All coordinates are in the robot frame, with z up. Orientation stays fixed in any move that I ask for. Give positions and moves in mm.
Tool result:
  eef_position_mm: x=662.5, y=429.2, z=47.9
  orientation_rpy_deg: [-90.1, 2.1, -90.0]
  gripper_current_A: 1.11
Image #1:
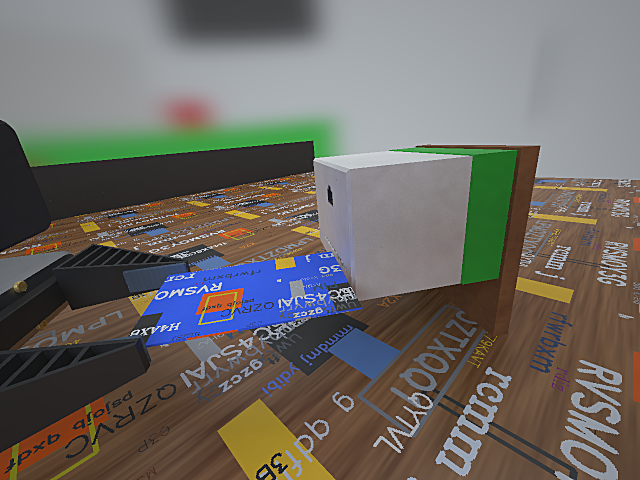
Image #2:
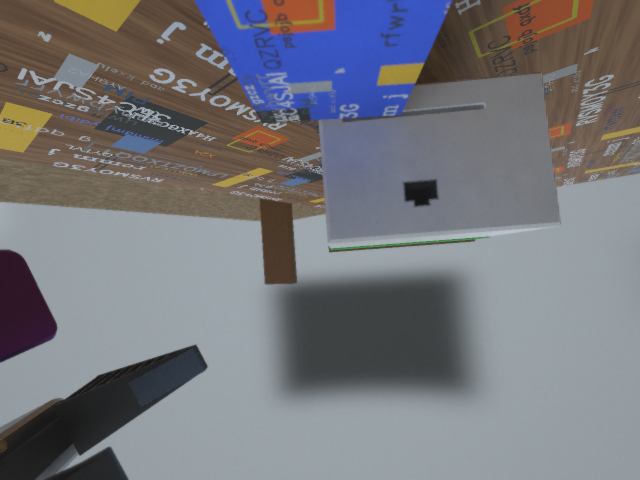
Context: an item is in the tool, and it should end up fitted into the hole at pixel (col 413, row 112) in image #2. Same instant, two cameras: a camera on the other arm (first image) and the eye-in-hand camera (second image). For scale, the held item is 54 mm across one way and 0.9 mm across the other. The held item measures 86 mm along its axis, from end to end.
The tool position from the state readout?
x=662.5, y=429.2, z=47.9
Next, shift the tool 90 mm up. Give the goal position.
x=662.5, y=429.2, z=137.9
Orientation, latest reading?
[-90.1, 2.1, -90.0]
